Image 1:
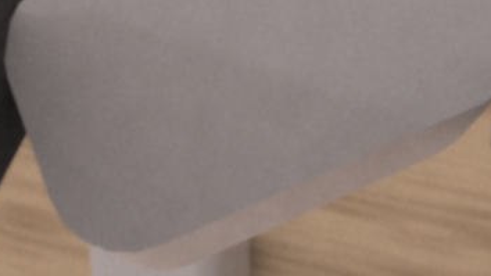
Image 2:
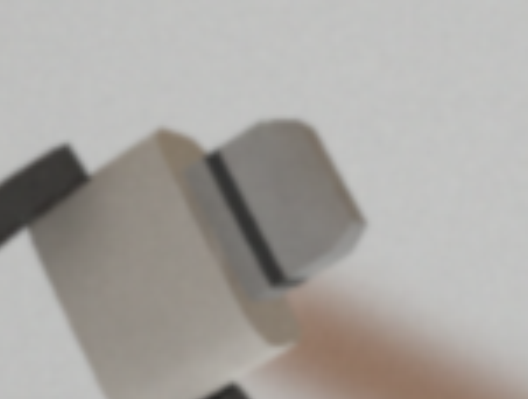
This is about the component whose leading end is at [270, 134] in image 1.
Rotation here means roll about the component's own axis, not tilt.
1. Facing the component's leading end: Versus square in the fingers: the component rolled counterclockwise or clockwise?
Clockwise
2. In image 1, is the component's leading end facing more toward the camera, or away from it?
Away
